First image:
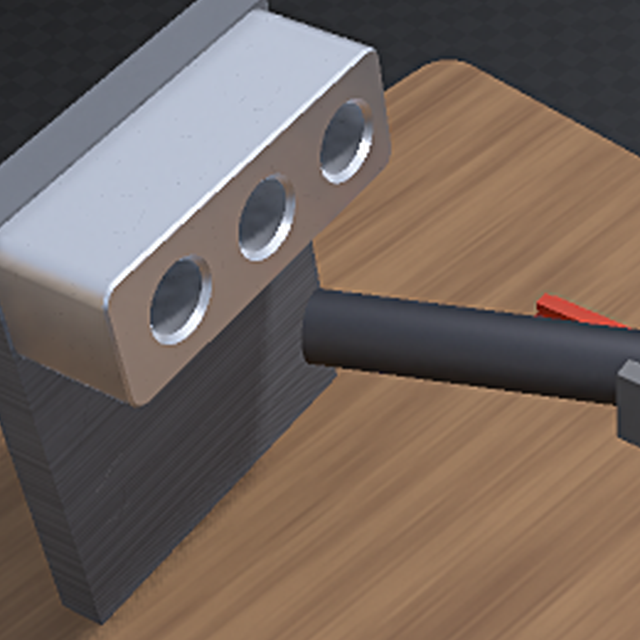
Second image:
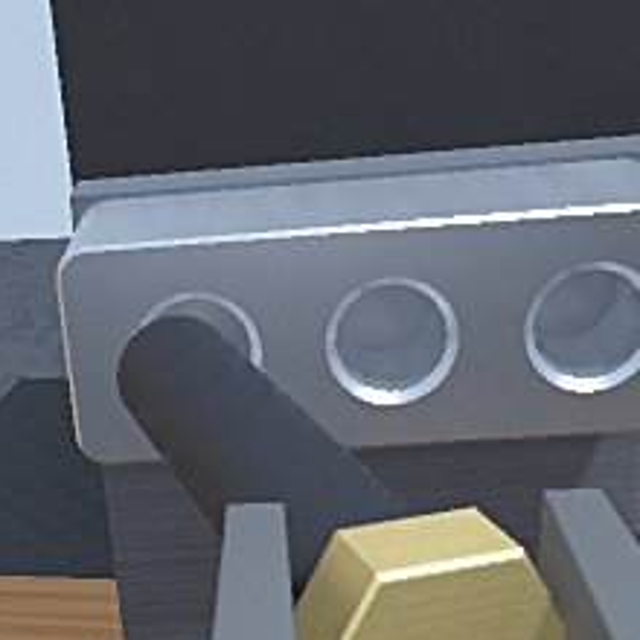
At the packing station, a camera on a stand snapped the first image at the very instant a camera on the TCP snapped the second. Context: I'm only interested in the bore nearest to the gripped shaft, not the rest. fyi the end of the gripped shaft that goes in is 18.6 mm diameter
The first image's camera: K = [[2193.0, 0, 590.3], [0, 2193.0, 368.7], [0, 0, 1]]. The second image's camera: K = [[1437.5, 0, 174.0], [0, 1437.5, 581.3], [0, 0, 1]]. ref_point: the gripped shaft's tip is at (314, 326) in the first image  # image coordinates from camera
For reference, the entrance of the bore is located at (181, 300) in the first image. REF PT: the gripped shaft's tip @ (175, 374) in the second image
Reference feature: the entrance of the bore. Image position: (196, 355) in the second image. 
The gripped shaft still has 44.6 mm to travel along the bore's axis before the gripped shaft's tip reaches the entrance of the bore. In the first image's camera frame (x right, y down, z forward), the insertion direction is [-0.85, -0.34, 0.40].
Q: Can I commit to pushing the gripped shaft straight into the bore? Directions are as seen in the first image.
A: Not yet. Tilt the gripped shaft's rear end 14° toward the bottom of the picture and 11° toward the viewer, pivoting on its tip. Shift the gripped shaft 0.67 cm toward the bottom of the picture and 0.95 cm away from the viewer. Then guide it straight in.
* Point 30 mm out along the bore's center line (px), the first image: (275, 339)
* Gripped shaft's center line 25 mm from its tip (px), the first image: (413, 339)
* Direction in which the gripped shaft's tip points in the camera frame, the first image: [-0.97, -0.13, 0.20]
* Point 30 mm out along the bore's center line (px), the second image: (189, 412)
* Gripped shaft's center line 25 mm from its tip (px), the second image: (221, 425)
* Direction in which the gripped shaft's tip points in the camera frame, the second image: [-0.26, -0.41, 0.87]
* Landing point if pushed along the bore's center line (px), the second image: (188, 294)
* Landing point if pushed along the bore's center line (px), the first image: (171, 267)
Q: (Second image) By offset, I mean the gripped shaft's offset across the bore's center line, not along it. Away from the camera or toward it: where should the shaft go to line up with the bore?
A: Away from it
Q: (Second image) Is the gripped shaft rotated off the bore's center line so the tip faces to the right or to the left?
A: Left
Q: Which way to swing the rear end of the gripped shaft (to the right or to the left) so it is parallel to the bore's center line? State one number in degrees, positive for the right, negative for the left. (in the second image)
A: -18
